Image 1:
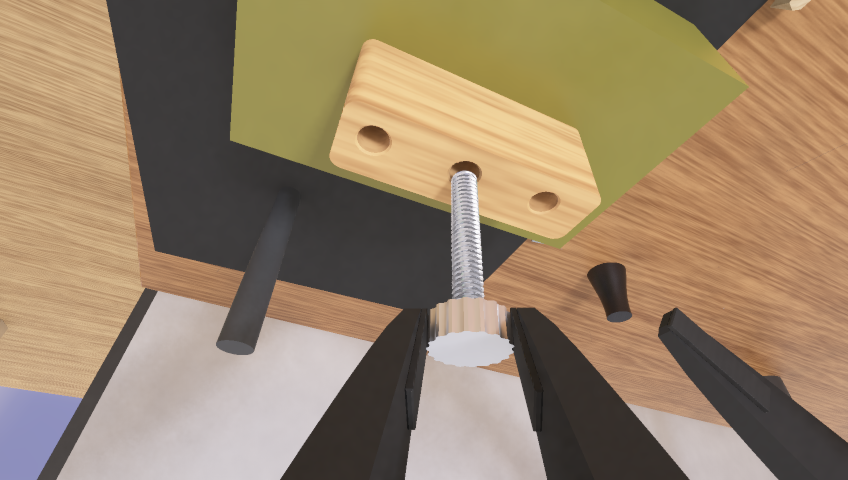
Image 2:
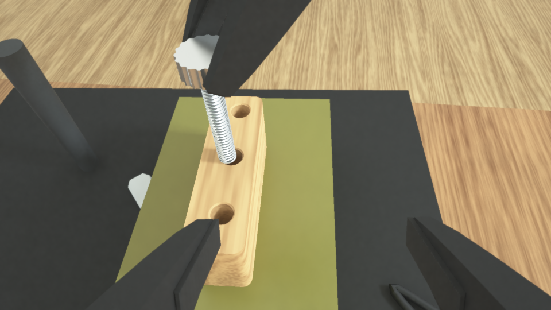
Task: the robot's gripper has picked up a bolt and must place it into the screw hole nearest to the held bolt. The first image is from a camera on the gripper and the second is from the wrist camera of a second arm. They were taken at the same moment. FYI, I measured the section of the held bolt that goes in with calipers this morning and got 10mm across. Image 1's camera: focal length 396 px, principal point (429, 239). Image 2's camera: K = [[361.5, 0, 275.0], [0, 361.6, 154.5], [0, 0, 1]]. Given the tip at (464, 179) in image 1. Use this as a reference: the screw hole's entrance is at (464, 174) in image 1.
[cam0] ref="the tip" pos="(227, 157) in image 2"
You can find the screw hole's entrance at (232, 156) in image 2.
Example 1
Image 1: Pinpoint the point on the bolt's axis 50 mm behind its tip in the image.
(467, 292)
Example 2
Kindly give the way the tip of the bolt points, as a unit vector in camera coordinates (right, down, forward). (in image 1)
[0.03, -0.78, 0.63]
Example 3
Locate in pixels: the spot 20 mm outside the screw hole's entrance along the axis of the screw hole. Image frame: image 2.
(226, 131)
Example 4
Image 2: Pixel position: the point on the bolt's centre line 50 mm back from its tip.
(211, 86)
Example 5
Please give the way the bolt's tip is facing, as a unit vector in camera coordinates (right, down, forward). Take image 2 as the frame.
[0.04, 0.63, 0.78]
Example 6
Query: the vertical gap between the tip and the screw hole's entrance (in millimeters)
0.1 mm
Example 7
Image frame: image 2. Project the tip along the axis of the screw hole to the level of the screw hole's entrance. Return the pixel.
(227, 157)
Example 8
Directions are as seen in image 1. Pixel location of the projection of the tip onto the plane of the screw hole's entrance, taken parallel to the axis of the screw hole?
(464, 179)
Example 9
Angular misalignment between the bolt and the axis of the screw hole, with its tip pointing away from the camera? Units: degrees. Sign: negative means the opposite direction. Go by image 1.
0
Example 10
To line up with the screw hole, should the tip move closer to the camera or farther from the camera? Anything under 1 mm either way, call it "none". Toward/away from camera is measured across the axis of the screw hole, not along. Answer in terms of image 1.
closer
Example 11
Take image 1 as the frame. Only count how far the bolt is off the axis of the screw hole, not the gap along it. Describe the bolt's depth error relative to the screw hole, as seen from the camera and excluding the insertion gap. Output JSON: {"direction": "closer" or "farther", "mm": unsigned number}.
{"direction": "farther", "mm": 2.5}
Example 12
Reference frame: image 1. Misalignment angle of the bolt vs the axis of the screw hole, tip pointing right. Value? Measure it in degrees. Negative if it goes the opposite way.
0
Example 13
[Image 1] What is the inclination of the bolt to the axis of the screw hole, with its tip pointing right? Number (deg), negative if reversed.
0
